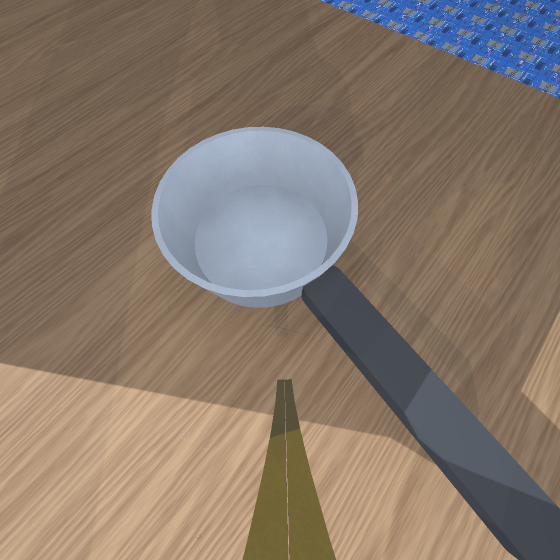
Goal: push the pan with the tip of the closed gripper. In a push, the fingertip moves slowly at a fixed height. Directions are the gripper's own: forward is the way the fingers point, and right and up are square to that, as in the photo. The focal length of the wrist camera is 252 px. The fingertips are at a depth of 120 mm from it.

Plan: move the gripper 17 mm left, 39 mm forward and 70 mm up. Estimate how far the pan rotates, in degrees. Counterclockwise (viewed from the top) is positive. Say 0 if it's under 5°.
-15

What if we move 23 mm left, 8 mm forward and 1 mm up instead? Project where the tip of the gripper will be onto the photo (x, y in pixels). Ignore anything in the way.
[239, 381]
